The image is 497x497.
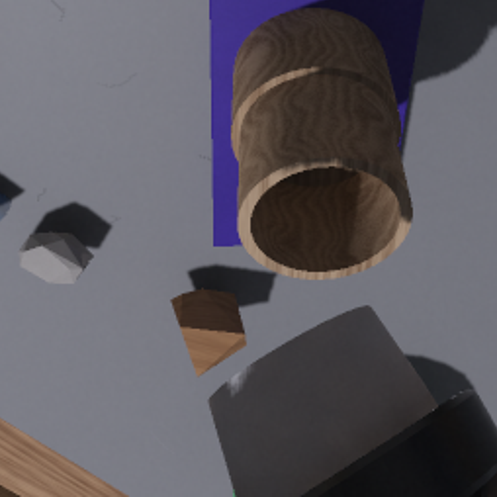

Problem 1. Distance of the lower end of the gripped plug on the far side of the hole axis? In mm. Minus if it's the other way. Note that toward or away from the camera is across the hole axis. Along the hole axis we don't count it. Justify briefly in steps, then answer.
Leading end at x=292, y=354, hole at x=326, y=222
Gap along the axis ≈ 40.8 mm
Pushed straight in, it lands at x=283, y=169
Its miss has a component of 55.9 px toward the camera
Scale that way ≈ 3.43 px/mm
Offset = 55.9 / 3.43 = 16.3 mm
Answer: -16.3

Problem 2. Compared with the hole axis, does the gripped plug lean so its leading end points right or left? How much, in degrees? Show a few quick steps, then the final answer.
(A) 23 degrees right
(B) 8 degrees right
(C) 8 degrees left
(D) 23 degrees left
Leading end at x=292, y=354
20 mm back along its center line: x=354, y=484
If it were straight, that would be at x=298, y=489
The difference has a component of 56.3 px right
At about 7.19 px/mm, that's 56.3 / 7.19 = 7.8 mm
Its rear end leans asin(7.8 / 20) = 23° that way, so its leading end points left
Answer: D

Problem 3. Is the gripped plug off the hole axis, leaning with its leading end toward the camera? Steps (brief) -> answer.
If it were straight, the gripped plug would be seen about 57° from end-on
It's seen about 83° from end-on
Its rear end leans 83 - 57 = 26° away from the camera, so its leading end points toward the camera
Answer: Yes

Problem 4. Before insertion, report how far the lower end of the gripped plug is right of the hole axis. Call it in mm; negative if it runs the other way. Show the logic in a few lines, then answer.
Leading end at x=292, y=354, hole at x=326, y=222
Gap along the axis ≈ 40.8 mm
Pushed straight in, it lands at x=283, y=169
Its miss has a component of 38.1 px left
Scale that way ≈ 4.84 px/mm
Offset = 38.1 / 4.84 = 7.9 mm
Answer: -7.9

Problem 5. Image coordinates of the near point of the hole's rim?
x=322, y=167

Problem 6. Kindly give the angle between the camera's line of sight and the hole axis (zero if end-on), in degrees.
48 degrees

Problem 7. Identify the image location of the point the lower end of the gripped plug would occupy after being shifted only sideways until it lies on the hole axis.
x=345, y=406

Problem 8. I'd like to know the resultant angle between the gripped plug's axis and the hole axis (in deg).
34 degrees
